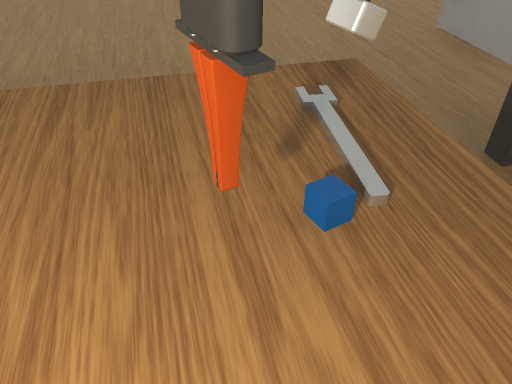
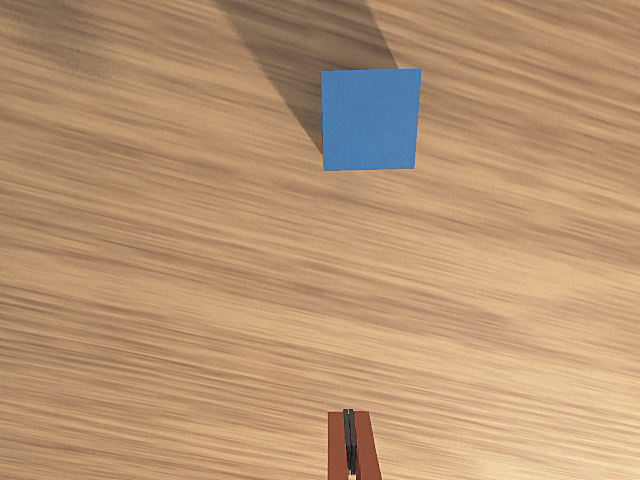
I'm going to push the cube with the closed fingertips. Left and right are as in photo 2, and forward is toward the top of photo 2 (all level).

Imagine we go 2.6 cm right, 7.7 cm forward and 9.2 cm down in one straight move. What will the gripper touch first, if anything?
The table
